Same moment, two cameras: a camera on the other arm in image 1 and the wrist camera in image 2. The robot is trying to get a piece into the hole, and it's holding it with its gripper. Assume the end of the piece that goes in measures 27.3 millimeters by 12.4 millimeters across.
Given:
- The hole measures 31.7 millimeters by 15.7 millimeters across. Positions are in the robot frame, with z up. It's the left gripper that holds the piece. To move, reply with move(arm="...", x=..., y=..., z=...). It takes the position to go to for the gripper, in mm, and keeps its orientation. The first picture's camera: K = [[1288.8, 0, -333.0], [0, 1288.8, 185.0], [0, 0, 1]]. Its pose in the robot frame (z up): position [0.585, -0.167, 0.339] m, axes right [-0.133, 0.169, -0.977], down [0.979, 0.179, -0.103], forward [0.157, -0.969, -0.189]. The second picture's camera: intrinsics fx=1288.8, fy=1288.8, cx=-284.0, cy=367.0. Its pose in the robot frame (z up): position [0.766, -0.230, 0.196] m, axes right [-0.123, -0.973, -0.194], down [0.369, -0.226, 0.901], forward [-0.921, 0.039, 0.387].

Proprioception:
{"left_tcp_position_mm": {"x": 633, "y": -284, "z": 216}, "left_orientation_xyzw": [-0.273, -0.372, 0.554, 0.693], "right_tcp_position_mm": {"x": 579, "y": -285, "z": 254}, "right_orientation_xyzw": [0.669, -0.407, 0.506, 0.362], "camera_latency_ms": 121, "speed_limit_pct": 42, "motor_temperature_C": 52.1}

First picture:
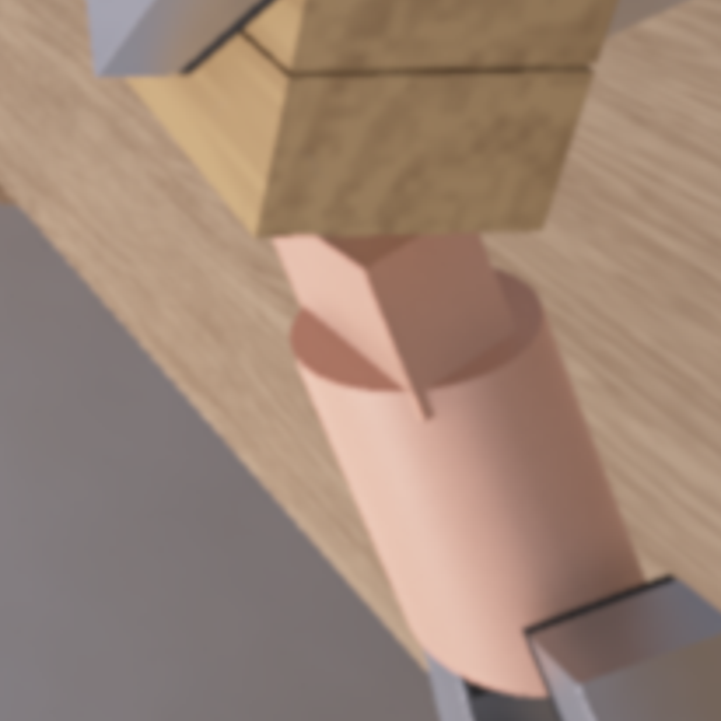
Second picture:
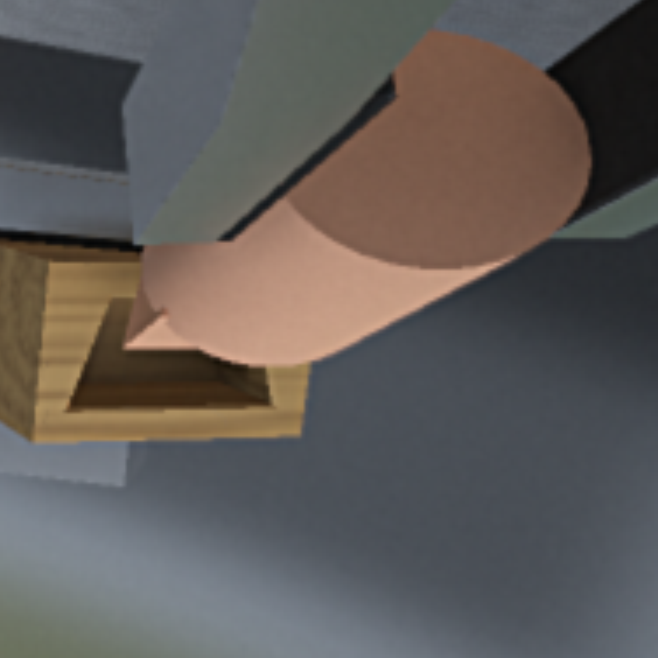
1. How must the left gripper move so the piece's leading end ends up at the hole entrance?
move(arm="left", x=626, y=-283, z=226)
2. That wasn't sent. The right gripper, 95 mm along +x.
move(arm="right", x=674, y=-285, z=254)
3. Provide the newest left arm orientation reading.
[-0.273, -0.372, 0.554, 0.693]
